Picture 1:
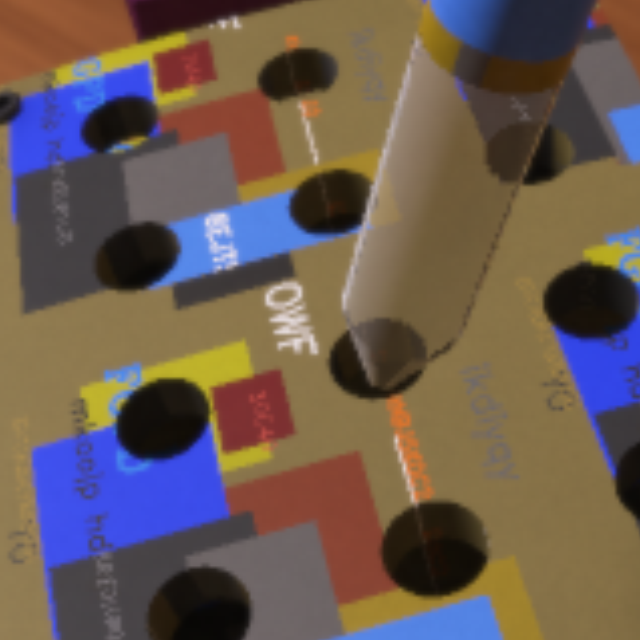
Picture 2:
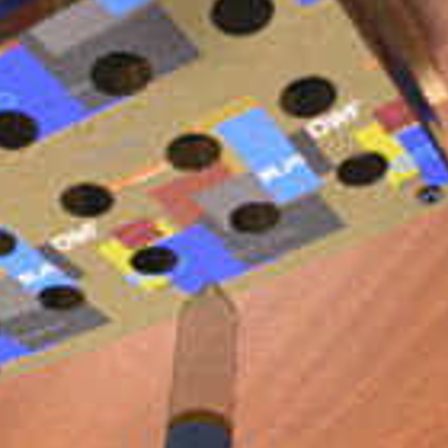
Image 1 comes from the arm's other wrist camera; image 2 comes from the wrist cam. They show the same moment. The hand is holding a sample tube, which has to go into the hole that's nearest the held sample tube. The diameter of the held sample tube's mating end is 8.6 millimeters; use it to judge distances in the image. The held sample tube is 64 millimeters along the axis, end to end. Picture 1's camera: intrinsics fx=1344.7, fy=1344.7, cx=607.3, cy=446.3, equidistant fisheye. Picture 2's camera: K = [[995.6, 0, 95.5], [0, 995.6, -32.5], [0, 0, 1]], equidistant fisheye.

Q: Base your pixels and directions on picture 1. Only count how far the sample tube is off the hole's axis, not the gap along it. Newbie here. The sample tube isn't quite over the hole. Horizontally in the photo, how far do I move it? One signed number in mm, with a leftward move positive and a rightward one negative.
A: -1.1 mm
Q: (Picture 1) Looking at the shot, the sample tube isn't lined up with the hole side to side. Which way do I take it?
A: Right
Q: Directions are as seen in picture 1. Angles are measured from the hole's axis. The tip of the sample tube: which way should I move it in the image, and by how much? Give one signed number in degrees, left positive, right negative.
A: -19°
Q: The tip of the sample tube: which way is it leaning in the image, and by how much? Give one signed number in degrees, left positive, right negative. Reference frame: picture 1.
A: 19°
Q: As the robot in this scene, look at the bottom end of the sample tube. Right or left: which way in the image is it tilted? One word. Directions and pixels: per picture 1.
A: left
